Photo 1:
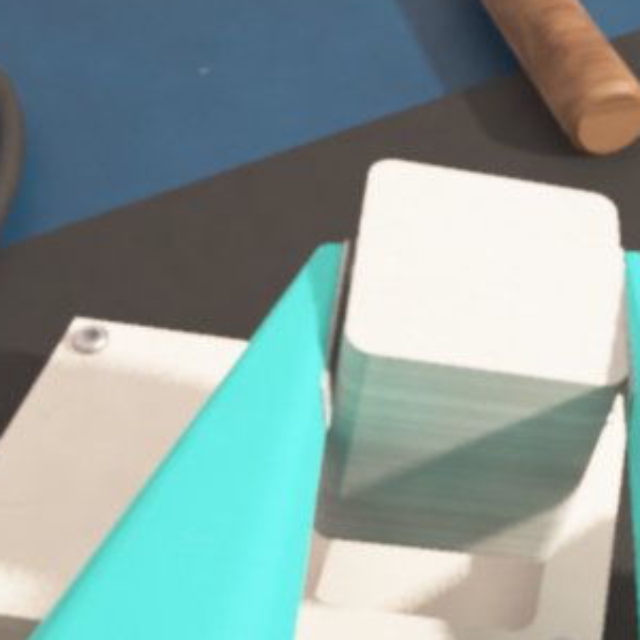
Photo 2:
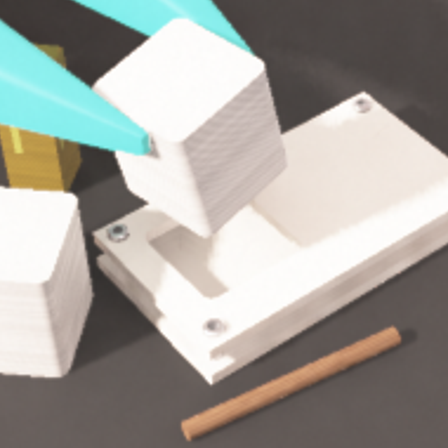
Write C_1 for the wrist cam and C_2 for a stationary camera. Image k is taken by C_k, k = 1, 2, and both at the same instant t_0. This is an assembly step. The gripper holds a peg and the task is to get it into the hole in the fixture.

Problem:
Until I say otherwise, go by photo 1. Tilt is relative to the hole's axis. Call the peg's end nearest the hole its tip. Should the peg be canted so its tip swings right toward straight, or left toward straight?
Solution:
Right
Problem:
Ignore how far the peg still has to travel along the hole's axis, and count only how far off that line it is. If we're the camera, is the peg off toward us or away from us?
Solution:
toward us
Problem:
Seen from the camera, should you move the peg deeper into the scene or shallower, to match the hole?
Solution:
Deeper
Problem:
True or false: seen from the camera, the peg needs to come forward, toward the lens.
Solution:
False
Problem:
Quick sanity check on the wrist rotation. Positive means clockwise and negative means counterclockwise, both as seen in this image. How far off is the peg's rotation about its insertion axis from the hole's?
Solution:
-9°
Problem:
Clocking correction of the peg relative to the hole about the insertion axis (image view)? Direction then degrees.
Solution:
CW 9 deg
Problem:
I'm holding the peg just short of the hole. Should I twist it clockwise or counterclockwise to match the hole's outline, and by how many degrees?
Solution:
Clockwise, 9 degrees.
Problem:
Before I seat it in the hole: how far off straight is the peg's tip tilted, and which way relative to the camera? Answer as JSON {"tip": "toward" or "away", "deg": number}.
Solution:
{"tip": "away", "deg": 2}
